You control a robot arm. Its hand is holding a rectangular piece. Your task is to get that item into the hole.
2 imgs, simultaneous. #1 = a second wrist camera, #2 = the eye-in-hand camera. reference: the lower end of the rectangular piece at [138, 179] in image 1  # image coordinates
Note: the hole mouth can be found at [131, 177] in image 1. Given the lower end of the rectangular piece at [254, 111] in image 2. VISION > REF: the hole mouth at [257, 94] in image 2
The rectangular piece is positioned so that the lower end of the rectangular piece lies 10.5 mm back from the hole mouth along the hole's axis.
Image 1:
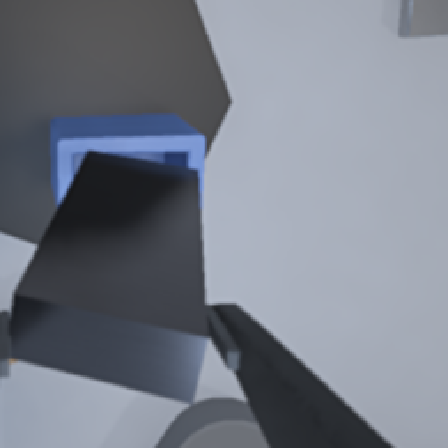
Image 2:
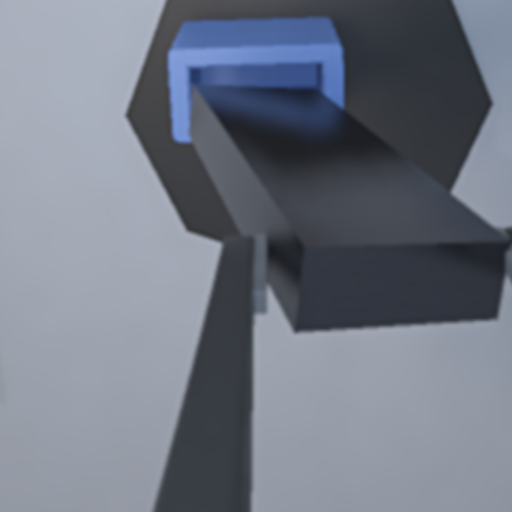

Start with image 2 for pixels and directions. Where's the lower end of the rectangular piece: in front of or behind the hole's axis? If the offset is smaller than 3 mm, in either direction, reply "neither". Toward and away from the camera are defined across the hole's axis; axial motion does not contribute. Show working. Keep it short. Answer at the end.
Image 2: tip at [254, 111], hole at [257, 94]
Image 1: tip at [138, 179], hole at [131, 177]
Let g be the gap along the axis, d the offset away from image 2's camera, and s the offset to the right in image 2
s ≈ -0.7 mm
In image 2 it looks 5.6 mm out along the axis: 0.31 g + 0.95 d = 5.6
In image 1 it looks 2.2 mm out along the axis: 0.34 g - 0.76 d - 0.55 s = 2.2
Solving: g = 10.7 mm, d = 2.4 mm
=> neither
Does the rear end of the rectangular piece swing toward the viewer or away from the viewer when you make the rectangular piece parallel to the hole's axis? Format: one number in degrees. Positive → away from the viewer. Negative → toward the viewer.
+3
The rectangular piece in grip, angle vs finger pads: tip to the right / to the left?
Left
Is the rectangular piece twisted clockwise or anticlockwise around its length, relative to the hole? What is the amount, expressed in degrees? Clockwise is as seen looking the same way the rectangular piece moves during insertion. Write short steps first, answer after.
Across its tip, its midline runs from [251, 135] to [256, 86]
Matched to the hole, that would run from [255, 135] to [253, 86]
So it's rolled about 8° clockwise
=> Clockwise, 8 degrees
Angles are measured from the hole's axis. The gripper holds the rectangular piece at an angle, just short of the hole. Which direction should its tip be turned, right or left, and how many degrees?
Right, 15 degrees
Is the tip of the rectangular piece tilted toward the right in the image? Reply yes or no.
no
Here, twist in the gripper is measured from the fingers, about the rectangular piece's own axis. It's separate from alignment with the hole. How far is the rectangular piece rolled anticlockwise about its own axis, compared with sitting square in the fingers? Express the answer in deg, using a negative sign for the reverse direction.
-8
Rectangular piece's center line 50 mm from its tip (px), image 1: [127, 231]
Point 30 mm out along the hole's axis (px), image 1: [147, 202]
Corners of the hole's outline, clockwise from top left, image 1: [74, 155], [188, 151], [186, 199], [74, 202]
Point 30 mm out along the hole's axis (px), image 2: [256, 125]
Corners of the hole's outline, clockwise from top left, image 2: [188, 68], [323, 64], [323, 119], [192, 123]
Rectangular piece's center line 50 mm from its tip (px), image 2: [301, 165]
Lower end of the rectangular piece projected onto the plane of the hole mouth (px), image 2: [254, 100]
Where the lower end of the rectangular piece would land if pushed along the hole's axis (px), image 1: [133, 171]
